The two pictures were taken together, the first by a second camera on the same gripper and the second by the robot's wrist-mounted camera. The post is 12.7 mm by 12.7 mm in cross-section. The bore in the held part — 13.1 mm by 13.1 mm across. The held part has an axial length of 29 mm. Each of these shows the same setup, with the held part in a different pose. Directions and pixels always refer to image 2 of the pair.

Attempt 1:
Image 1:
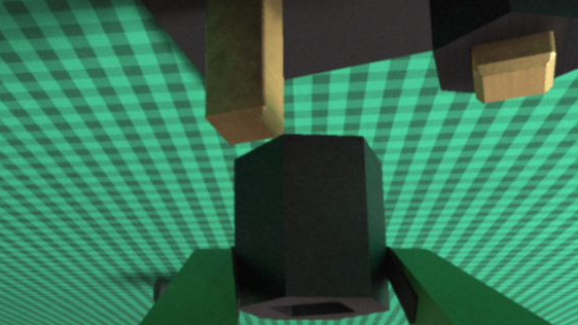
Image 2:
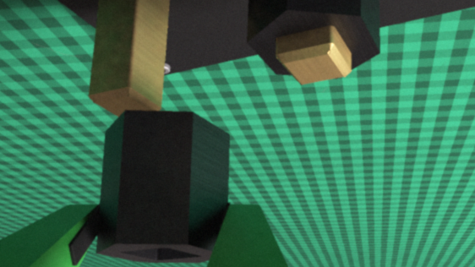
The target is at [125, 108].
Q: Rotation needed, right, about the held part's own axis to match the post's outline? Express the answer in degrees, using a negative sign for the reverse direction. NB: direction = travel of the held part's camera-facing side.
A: 3
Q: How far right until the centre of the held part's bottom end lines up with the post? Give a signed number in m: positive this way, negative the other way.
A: -0.010

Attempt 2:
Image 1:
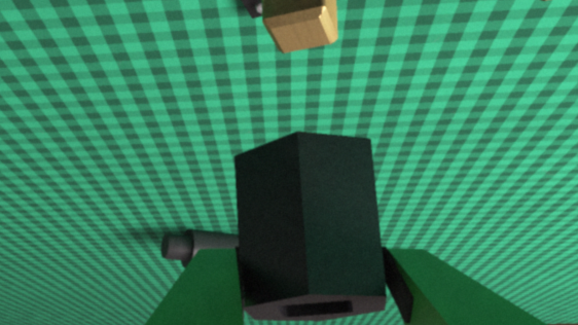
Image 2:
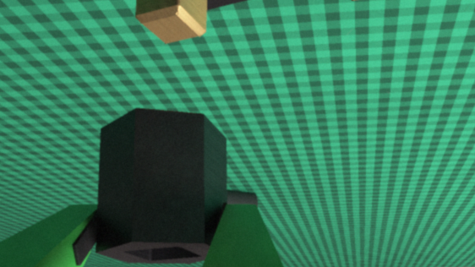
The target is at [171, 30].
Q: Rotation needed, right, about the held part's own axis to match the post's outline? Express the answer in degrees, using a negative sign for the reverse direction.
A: -9
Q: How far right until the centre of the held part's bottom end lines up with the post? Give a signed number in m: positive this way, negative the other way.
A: 0.000

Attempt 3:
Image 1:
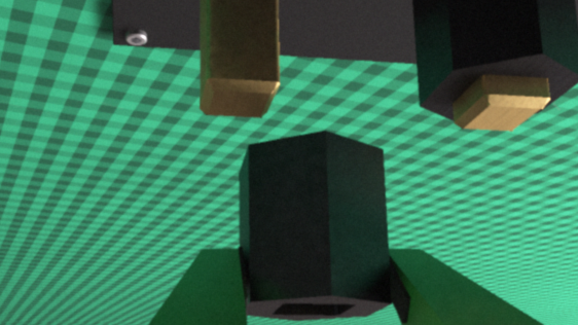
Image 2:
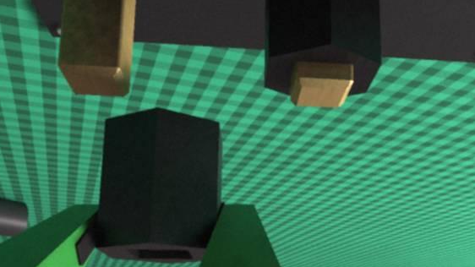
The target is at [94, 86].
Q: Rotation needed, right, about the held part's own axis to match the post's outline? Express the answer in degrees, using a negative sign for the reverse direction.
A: 2
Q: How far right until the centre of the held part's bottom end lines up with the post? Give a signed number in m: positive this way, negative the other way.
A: -0.016

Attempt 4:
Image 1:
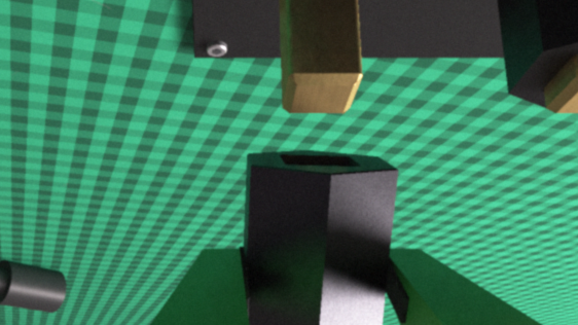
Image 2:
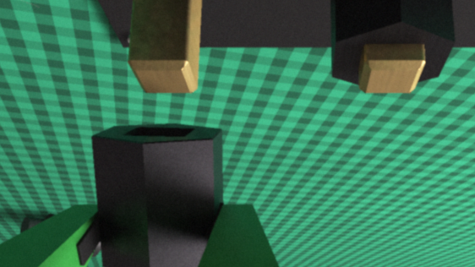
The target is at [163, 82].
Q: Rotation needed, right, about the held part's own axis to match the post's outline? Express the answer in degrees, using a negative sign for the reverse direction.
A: 0
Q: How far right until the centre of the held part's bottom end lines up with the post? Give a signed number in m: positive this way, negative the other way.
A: 0.000
